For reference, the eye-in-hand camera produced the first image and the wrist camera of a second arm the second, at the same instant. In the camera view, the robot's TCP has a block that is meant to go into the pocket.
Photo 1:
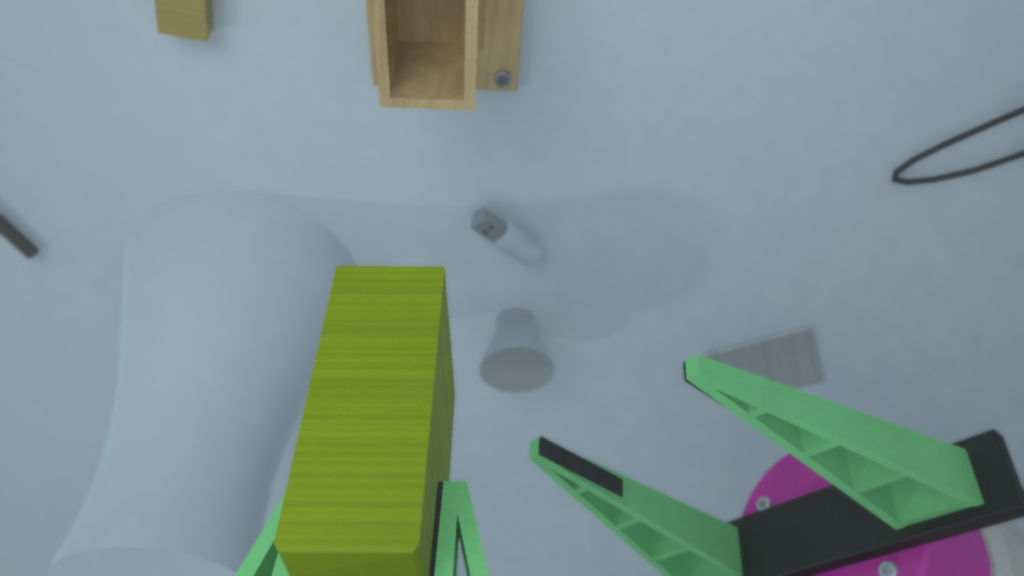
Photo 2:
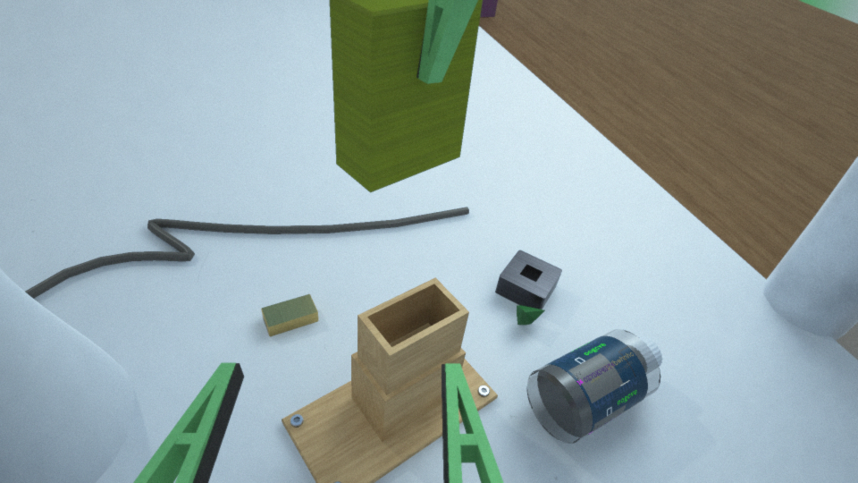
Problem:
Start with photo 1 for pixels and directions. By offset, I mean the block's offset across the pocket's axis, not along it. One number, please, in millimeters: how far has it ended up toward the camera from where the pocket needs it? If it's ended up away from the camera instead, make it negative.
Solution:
-13 mm

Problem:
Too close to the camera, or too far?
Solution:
Too far.

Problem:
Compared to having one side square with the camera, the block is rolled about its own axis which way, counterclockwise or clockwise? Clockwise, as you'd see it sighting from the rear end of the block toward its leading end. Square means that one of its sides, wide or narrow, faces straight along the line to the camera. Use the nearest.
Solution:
counterclockwise

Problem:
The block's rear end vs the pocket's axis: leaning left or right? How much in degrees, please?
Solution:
1° left

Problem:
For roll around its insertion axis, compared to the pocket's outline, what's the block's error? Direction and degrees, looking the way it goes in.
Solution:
Counterclockwise 3°

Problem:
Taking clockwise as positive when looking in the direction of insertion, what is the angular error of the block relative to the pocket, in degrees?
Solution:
-3°

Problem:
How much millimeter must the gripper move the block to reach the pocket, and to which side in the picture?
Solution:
1 mm to the left

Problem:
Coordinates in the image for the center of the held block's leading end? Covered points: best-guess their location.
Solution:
(401, 332)

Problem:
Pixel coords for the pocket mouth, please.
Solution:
(425, 33)

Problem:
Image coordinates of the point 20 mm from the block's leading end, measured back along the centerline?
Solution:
(388, 428)

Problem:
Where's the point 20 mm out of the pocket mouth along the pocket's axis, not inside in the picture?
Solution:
(420, 80)

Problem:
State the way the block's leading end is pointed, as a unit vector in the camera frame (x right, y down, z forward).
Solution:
[0.00, -0.73, 0.69]

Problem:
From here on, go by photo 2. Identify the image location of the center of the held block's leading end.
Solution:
(399, 162)

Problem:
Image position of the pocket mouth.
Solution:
(414, 313)

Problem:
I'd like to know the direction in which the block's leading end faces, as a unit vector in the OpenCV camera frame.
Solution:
[-0.08, 0.75, 0.65]

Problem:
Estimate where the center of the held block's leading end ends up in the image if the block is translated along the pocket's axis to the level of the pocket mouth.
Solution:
(388, 326)

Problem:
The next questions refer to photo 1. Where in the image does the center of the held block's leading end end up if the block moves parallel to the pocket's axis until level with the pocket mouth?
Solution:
(426, 83)
